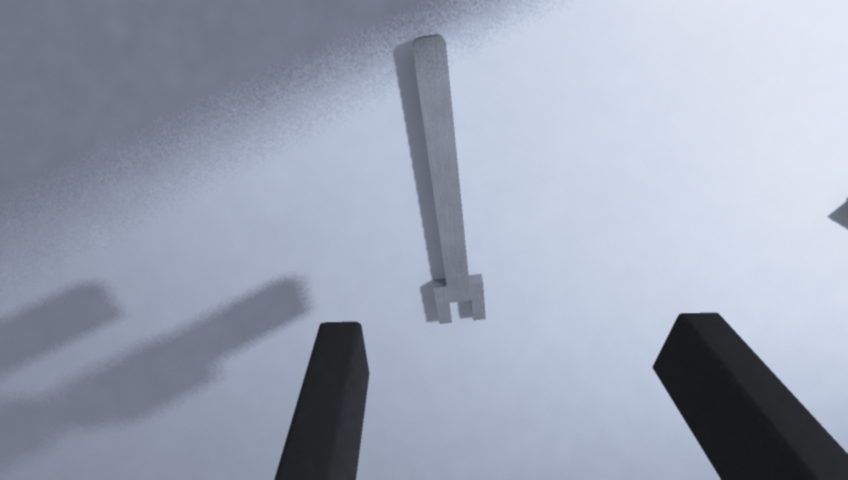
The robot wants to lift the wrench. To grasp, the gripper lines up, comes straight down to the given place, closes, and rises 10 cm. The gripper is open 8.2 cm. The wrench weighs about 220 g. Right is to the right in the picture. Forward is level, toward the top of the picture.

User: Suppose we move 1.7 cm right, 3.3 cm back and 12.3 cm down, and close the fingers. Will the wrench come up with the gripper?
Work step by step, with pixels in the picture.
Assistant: Open fingertips: (423, 220) and (560, 216)
Their height above the table: 0.4 cm
Way in: clear.
The fingers overlap it by 0.4 cm from their tips.
Width at the pads: 1.5 cm
Once gripped, the pads press on it head-on.
Weight: about 220 g
Center of mass: (450, 221), 0.1 cm horizontally from the middle of where it's gripped
The pads can hold that.
Answer: Yes.

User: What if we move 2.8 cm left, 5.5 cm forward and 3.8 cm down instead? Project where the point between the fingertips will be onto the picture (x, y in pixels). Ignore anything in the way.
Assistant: (412, 102)

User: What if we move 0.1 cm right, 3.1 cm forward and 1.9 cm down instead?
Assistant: (516, 212)
